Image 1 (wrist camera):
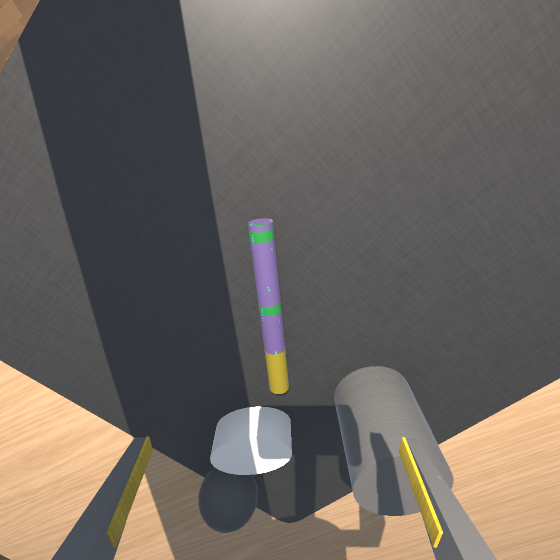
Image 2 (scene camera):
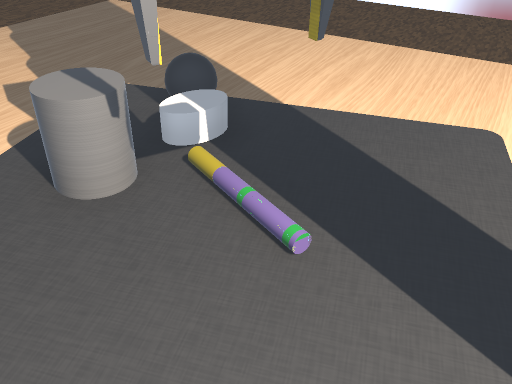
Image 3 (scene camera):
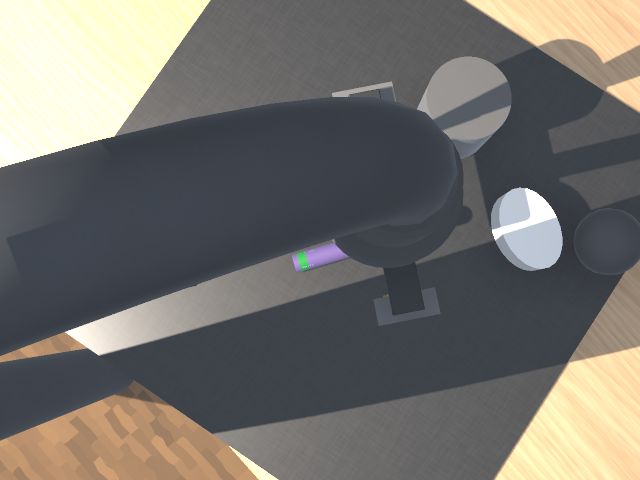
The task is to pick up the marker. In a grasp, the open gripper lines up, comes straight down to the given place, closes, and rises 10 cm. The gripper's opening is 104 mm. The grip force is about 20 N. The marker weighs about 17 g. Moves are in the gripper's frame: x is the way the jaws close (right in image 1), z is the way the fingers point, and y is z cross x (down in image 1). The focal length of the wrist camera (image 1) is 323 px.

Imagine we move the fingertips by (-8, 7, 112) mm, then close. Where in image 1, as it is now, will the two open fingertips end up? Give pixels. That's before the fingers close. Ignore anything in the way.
(196, 314) and (337, 315)

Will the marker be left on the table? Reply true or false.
false

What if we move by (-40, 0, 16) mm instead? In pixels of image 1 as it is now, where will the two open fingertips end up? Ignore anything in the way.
(75, 411) and (301, 412)

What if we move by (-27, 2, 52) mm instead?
(137, 362) and (321, 362)

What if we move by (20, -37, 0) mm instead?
(189, 374) and (471, 376)

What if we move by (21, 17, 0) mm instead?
(205, 469) and (440, 469)

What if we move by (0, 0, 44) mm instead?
(180, 370) and (372, 371)

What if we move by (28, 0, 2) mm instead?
(220, 438) and (464, 439)

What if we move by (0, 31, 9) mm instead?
(168, 470) and (382, 470)

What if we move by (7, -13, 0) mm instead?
(162, 421) and (422, 422)
